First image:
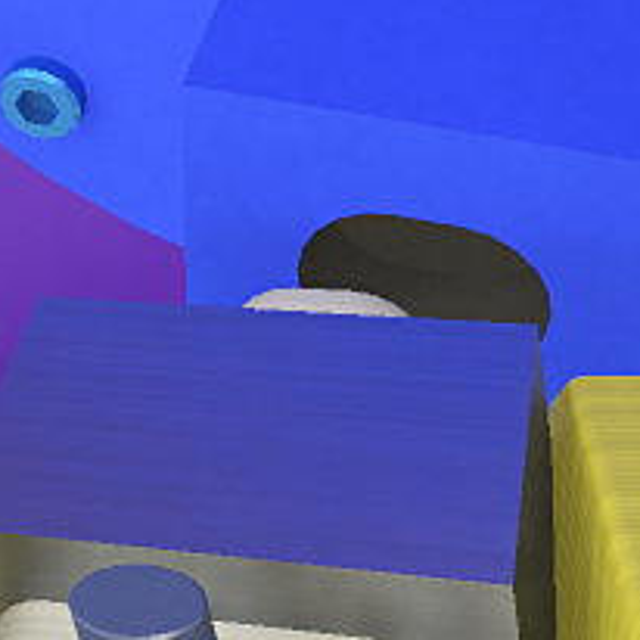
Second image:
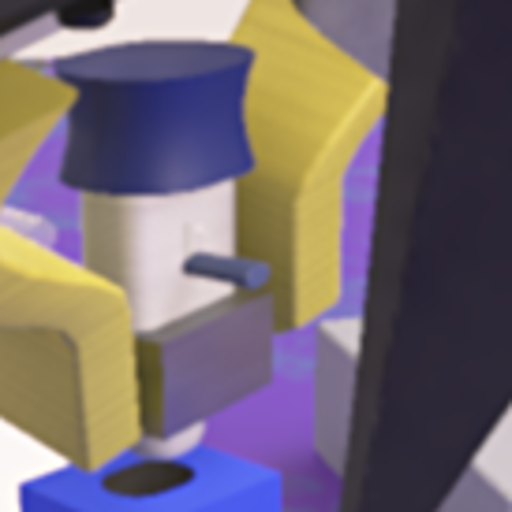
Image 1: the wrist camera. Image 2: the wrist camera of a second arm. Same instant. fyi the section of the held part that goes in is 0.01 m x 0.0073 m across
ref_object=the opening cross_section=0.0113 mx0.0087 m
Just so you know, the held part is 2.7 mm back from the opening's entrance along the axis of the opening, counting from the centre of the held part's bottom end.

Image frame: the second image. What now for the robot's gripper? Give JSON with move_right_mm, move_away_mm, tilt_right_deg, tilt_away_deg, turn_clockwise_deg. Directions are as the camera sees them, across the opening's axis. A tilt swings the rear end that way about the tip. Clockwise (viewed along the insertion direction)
{"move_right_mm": -1.8, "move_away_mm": -3.2, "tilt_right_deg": 0, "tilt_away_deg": 1, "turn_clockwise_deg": 10}
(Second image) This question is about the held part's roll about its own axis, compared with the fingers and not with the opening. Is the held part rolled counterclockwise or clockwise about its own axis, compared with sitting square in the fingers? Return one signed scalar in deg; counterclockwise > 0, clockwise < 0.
9
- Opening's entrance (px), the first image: (422, 293)
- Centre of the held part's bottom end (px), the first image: (332, 344)
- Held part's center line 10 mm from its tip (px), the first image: (284, 543)
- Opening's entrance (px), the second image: (148, 478)
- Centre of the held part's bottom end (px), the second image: (163, 443)
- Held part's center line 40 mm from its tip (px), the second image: (155, 79)
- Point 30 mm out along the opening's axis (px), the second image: (141, 211)
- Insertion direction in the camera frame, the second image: [0.02, 0.90, 0.45]
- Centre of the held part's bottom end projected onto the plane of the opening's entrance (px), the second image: (164, 466)
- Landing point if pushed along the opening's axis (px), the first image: (343, 297)
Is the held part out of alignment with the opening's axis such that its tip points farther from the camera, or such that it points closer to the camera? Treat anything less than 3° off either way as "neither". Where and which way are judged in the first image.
neither
